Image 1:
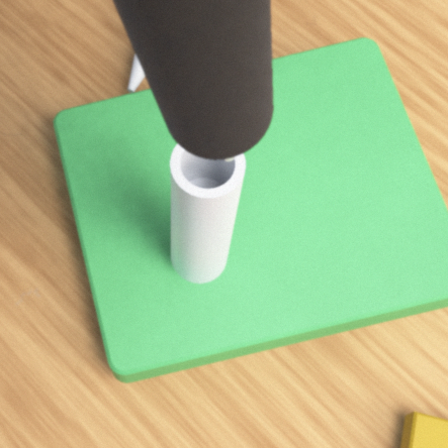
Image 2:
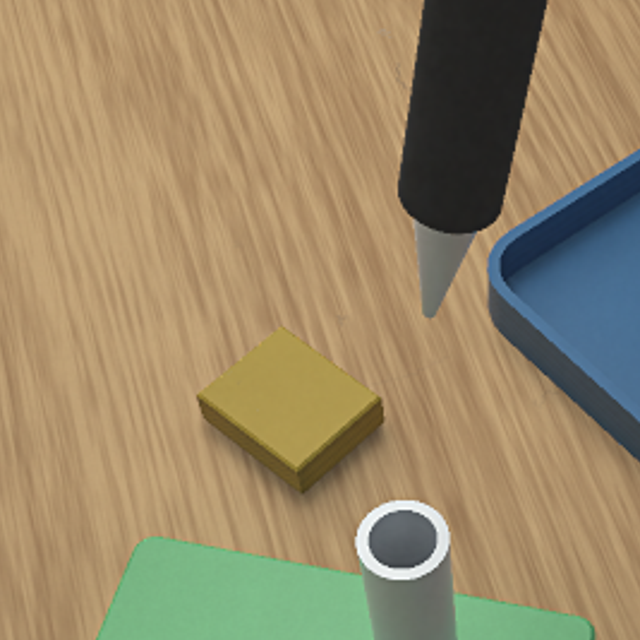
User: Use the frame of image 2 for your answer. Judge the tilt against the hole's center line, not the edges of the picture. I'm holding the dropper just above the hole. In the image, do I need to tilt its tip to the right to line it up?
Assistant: Yes
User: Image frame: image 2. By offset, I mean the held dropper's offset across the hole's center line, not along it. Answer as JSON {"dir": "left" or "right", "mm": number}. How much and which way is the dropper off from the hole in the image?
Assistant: {"dir": "right", "mm": 6.5}
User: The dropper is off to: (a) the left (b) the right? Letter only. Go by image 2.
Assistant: b
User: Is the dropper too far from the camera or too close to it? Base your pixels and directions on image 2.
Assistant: Too far from the camera, by 11.9 mm.
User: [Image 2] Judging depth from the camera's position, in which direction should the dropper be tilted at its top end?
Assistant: Toward the camera's position
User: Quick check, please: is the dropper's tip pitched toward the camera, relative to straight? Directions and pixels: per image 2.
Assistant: Yes
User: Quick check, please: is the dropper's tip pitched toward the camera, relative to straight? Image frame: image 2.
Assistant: Yes
